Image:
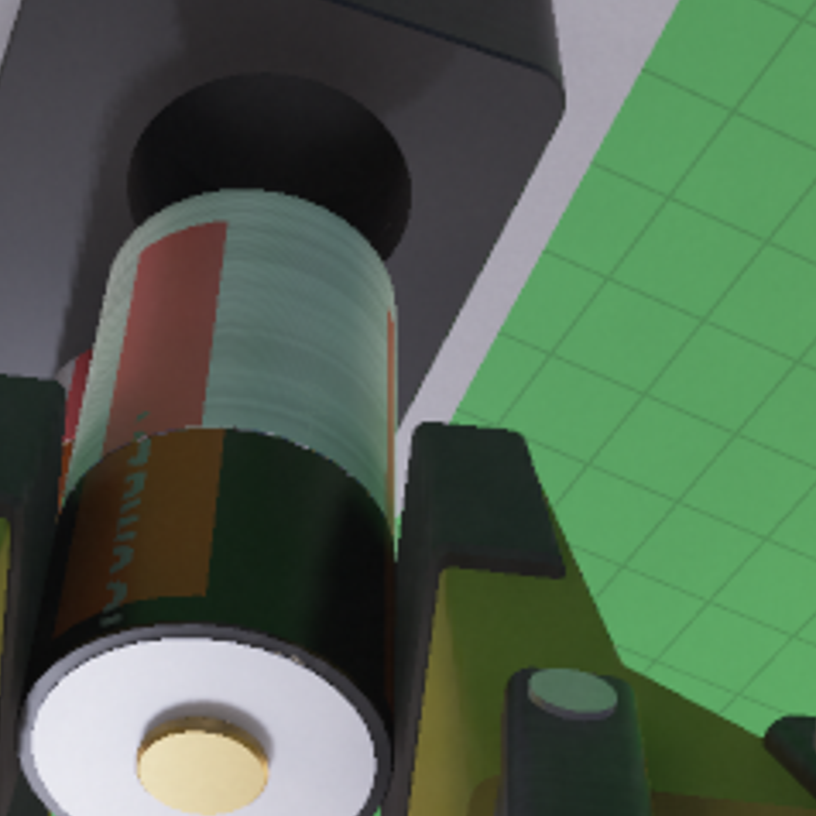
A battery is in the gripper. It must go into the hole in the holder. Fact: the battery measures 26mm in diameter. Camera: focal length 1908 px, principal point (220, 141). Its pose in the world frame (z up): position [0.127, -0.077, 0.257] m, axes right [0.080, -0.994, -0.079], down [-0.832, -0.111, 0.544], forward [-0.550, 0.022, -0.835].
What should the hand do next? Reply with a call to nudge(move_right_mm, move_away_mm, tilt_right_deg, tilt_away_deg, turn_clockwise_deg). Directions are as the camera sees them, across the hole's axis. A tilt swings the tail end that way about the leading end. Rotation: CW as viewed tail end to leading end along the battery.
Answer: nudge(0.6, 0.0, 0, 0, 0)

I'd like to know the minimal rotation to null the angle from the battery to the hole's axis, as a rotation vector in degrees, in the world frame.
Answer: [0, 0, 0]

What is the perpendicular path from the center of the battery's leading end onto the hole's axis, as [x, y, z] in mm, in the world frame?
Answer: [0.0, -0.6, 0.0]

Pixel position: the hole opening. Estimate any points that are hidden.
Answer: (268, 195)

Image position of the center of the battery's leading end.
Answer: (250, 306)

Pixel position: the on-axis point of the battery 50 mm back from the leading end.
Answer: (202, 758)

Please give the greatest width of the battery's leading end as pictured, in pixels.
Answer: 288 px

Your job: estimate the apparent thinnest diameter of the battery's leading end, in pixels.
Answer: 227 px

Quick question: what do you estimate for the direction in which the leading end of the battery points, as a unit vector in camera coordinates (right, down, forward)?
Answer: [0.08, -0.54, 0.84]

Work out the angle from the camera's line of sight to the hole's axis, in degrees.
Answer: 35°

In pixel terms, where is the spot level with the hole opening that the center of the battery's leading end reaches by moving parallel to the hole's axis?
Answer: (262, 194)
